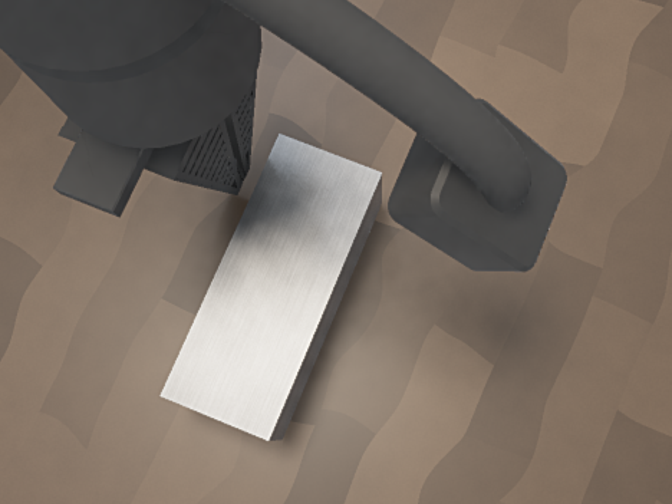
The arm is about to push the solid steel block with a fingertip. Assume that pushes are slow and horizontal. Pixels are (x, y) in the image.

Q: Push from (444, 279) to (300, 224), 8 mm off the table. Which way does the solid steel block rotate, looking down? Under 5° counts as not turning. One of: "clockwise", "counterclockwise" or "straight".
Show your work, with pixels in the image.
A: In the image, it goes mostly left.
The center of mass is at (280, 291). Projected to the push's height, it's at (284, 296).
The push's line passes above the center of mass.
Pushing left, above the center of mass, turns it counterclockwise.
Answer: counterclockwise
